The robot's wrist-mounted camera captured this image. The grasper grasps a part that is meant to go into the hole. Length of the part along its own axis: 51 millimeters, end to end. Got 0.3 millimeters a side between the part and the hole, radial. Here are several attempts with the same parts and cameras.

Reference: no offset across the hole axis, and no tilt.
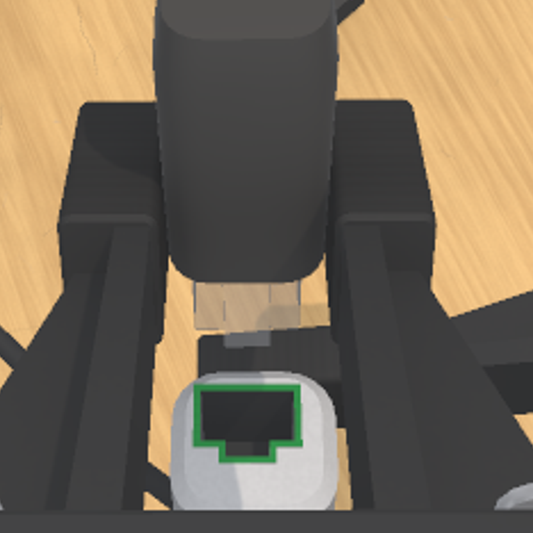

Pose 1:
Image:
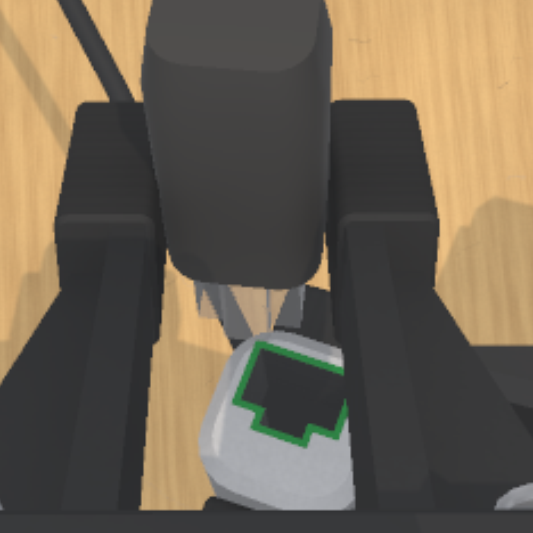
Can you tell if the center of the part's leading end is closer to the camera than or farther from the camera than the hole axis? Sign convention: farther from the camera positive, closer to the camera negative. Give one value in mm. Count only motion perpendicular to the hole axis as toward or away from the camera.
6

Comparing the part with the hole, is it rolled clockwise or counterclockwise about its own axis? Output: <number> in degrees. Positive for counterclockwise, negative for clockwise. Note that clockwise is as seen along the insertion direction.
14

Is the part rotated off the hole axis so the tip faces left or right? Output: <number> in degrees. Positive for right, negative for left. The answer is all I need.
-3

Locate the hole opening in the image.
[296, 389]

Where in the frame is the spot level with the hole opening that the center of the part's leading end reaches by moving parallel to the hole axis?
[263, 350]

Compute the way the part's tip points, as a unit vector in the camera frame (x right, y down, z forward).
[0.05, 0.53, 0.84]

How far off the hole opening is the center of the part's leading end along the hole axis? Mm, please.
18 mm

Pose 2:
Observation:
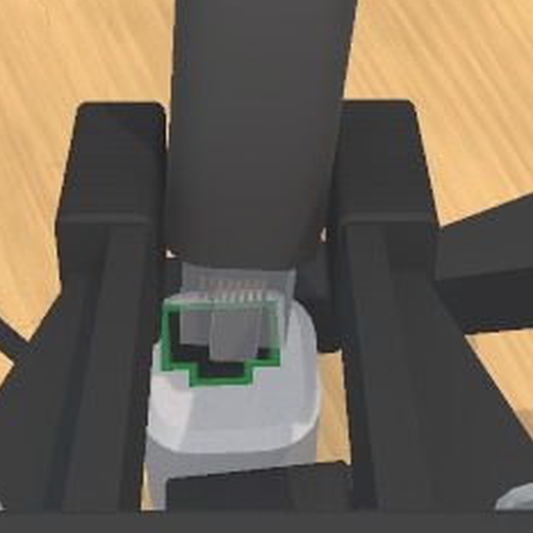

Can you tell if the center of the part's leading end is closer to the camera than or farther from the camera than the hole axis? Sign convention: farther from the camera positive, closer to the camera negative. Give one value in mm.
-4

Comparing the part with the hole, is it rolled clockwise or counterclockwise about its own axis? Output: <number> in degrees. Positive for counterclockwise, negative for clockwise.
-2

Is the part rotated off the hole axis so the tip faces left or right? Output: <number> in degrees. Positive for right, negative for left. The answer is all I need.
-5

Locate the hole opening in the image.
[219, 335]

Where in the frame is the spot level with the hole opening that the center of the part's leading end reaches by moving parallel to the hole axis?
[233, 367]

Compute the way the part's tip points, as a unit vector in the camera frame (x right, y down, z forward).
[-0.06, 0.75, 0.65]

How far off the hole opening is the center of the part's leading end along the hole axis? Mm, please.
10 mm

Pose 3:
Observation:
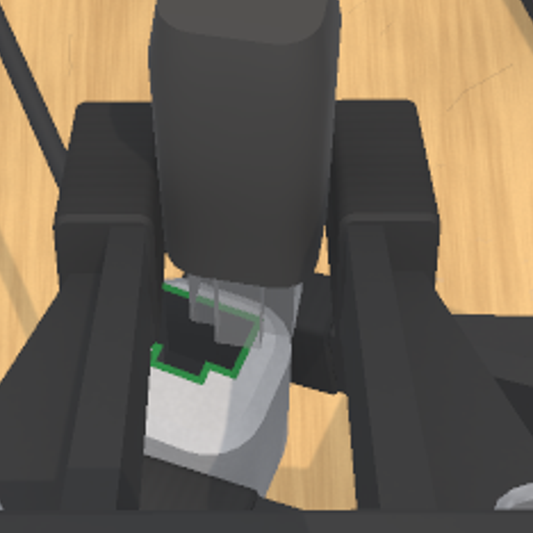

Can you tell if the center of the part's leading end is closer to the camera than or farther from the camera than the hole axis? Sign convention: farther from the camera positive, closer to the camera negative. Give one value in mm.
-3

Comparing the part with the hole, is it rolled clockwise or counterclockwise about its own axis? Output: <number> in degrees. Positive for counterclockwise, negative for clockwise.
12

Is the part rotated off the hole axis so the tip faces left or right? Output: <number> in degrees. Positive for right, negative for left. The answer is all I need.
0

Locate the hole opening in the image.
[196, 329]

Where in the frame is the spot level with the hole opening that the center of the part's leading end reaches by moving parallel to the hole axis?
[247, 347]

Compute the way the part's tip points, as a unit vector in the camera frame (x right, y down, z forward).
[0.02, 0.59, 0.80]

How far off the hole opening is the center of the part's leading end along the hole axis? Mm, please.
9 mm

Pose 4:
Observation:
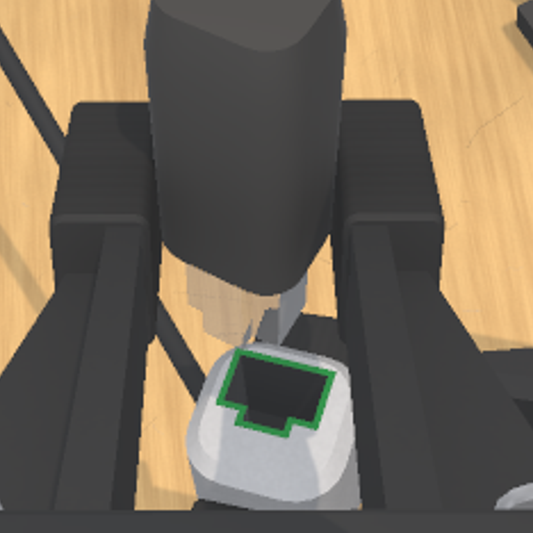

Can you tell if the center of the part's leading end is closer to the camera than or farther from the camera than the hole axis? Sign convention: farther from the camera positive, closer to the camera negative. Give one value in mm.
-5

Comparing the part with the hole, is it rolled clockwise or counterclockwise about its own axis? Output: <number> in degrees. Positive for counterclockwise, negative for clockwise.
-11

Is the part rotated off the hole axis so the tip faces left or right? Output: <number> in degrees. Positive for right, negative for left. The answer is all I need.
-4

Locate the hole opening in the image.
[276, 388]

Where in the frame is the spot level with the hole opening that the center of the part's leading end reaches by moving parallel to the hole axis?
[262, 423]

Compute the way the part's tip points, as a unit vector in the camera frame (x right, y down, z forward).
[0.02, 0.59, 0.80]

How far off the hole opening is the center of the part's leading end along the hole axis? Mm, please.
28 mm

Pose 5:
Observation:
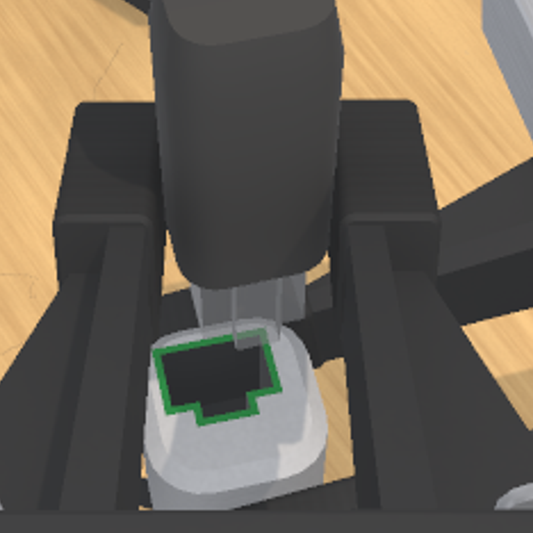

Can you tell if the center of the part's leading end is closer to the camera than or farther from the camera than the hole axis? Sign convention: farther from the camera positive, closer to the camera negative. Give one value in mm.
3

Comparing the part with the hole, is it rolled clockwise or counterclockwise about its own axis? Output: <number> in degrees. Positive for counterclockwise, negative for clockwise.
1

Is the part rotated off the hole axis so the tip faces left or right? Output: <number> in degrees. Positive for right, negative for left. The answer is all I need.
0

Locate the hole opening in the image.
[216, 370]

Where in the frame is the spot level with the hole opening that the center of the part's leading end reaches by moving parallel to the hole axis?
[247, 351]

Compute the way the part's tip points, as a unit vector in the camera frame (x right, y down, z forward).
[0.02, 0.59, 0.80]

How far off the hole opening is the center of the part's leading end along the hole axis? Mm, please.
10 mm

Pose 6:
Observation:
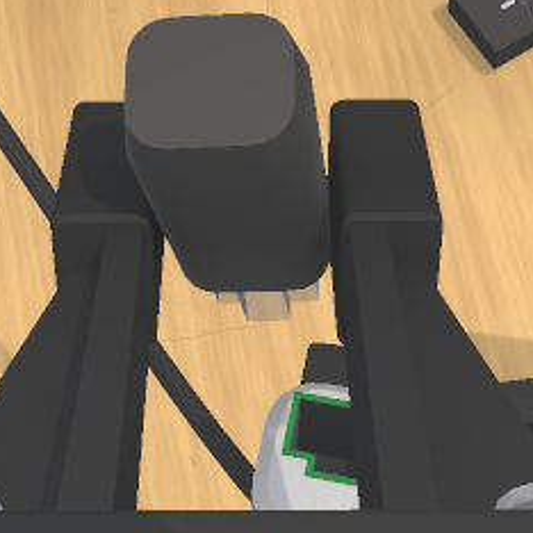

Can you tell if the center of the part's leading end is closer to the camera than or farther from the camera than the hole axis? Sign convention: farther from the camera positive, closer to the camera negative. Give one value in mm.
9

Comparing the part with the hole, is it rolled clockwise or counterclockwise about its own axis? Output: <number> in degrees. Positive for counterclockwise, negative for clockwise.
11

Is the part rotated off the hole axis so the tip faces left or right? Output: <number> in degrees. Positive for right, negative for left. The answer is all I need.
5

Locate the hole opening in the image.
[343, 433]

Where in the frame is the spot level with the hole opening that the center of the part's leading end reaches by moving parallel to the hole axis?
[267, 366]

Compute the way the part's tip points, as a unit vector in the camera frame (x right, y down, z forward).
[0.13, 0.37, 0.92]

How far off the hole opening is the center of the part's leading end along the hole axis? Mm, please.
22 mm

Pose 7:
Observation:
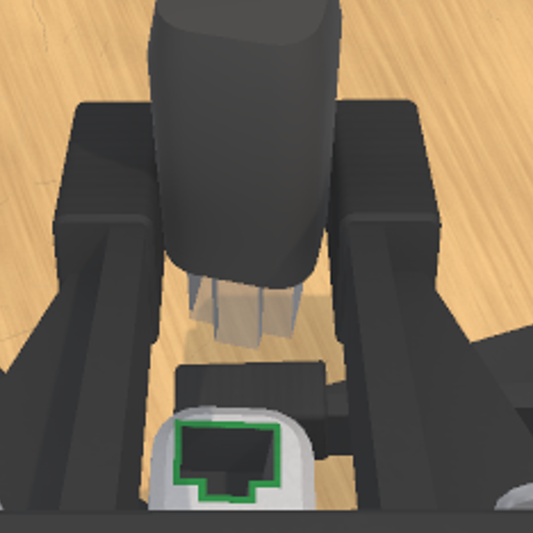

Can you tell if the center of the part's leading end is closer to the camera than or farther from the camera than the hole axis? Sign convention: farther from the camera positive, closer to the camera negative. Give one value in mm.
5

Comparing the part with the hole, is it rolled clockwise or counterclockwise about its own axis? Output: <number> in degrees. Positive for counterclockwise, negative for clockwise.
-13

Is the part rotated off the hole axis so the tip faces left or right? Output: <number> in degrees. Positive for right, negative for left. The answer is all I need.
5

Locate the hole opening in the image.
[227, 453]

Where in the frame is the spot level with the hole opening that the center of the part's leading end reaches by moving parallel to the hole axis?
[227, 419]

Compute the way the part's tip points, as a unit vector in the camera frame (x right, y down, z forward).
[0.02, 0.59, 0.80]

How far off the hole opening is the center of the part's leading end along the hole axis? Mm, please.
31 mm
